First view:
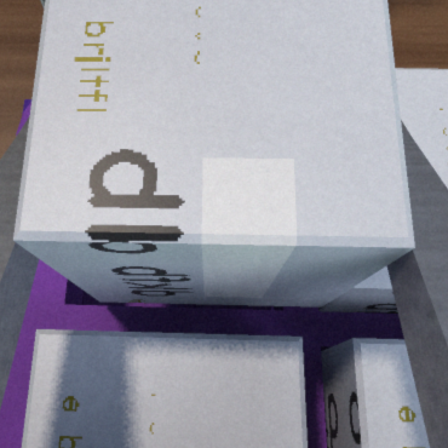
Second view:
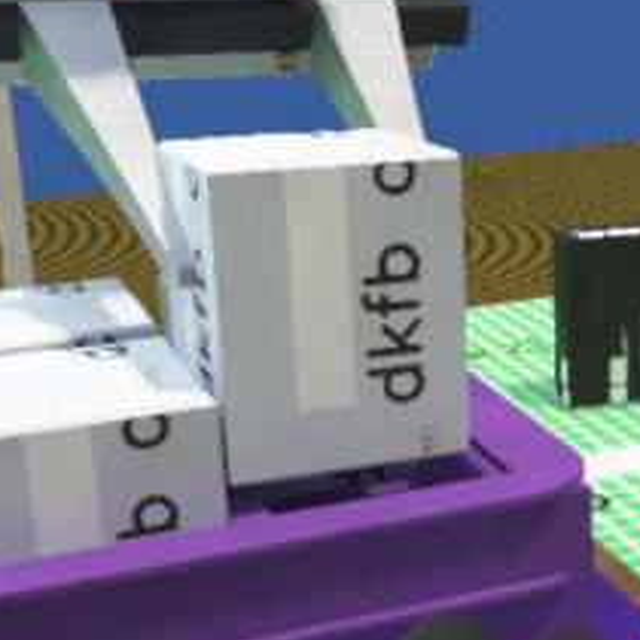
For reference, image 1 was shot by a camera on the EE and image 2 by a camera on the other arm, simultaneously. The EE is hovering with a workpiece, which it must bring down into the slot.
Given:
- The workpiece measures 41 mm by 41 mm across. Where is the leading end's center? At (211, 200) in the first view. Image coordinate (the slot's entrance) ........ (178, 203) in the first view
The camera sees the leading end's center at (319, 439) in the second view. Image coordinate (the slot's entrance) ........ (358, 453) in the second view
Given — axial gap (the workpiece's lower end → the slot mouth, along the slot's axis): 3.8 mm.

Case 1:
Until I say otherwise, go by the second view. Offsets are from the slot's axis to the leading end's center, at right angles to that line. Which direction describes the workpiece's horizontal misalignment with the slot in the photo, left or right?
Left
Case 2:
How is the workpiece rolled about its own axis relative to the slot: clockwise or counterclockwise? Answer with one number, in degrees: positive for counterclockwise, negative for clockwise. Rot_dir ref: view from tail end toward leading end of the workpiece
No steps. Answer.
0.0
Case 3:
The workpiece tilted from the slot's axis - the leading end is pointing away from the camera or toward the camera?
toward
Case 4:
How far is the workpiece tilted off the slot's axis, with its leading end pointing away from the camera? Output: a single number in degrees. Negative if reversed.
-2.8
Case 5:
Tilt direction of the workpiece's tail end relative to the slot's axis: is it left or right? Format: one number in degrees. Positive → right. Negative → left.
0.8
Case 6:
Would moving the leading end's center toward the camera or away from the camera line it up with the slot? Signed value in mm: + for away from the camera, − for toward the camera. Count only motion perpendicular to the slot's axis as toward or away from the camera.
1.3
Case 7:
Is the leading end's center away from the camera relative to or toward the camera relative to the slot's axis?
toward
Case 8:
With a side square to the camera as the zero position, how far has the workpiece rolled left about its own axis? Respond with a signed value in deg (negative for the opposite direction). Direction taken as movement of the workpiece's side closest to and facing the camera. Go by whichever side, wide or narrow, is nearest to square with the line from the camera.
-14.8
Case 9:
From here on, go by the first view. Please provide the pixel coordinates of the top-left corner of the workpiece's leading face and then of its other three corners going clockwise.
(119, 110), (306, 111), (316, 302), (105, 298)
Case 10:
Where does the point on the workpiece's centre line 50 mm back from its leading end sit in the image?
(213, 70)
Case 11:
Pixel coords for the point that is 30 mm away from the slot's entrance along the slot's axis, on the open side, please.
(173, 139)
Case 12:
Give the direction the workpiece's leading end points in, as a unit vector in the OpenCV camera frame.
[0.04, 0.34, 0.94]
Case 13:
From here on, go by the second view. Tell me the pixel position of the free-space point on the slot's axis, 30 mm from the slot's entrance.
(348, 291)
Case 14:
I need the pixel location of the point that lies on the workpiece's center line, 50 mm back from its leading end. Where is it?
(303, 154)
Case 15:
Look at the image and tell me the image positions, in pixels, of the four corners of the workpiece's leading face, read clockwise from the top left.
(185, 425), (391, 398), (463, 453), (234, 487)
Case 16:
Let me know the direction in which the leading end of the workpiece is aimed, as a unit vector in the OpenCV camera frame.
[0.01, 0.96, 0.27]
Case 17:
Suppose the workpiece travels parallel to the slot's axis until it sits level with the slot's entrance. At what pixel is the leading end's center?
(321, 459)
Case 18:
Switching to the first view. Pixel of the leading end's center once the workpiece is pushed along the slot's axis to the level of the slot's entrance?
(210, 206)
